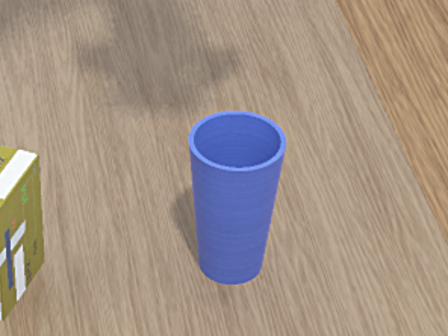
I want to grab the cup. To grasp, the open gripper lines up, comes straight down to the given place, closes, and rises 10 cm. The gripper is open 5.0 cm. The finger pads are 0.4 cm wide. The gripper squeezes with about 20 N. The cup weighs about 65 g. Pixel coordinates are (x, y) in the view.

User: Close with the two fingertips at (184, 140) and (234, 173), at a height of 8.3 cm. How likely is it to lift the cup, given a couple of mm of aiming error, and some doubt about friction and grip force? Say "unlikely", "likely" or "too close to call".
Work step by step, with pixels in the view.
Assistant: Way in: clear.
The fingers overlap it by 3.0 cm from their tips.
Width at the pads: 0.6 cm
Once gripped, the pads press on it head-on.
Weight: about 65 g
Center of mass: (233, 204), 3.0 cm horizontally from the middle of where it's gripped
The pads can hold that.
Answer: likely
